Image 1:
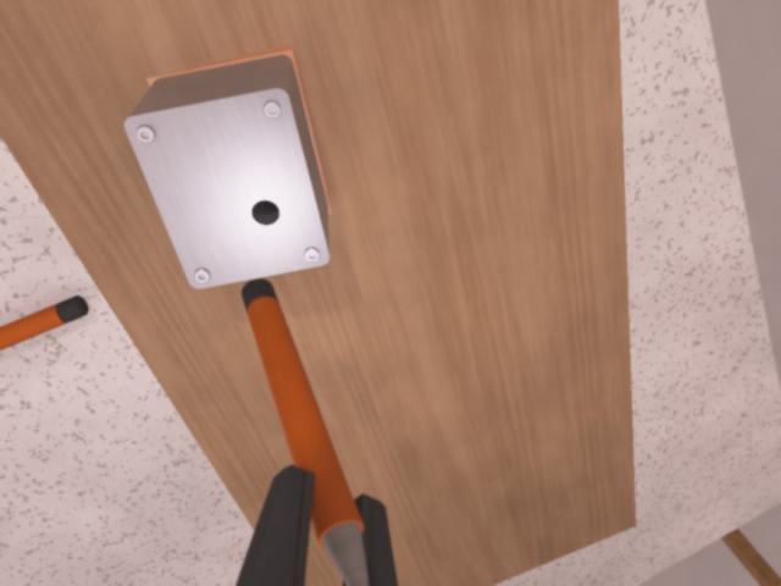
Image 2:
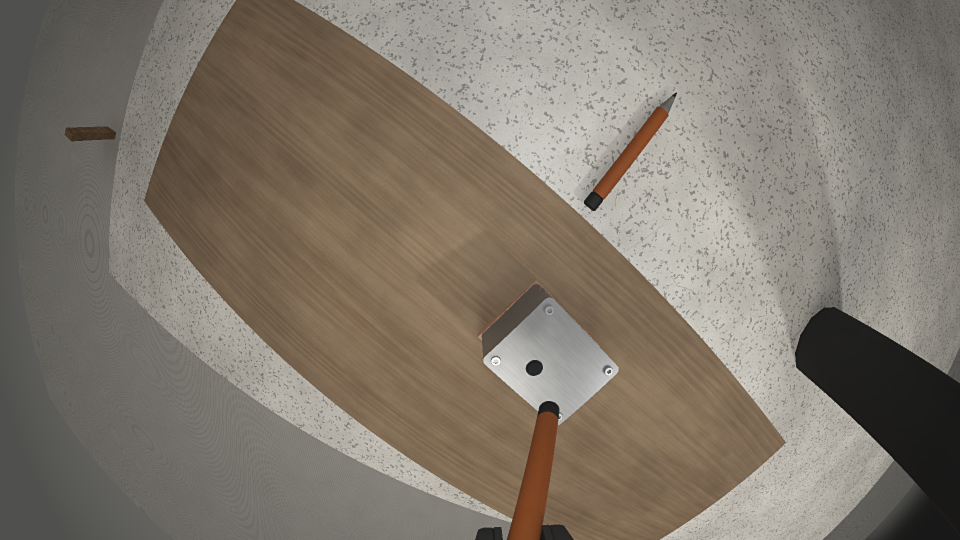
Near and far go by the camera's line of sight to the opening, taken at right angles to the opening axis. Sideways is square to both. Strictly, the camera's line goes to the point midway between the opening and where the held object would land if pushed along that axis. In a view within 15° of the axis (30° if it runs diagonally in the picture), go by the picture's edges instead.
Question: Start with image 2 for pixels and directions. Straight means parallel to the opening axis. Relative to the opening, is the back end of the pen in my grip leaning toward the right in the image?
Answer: No
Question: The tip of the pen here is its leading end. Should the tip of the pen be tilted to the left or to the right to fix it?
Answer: The tip should be tilted to the left.
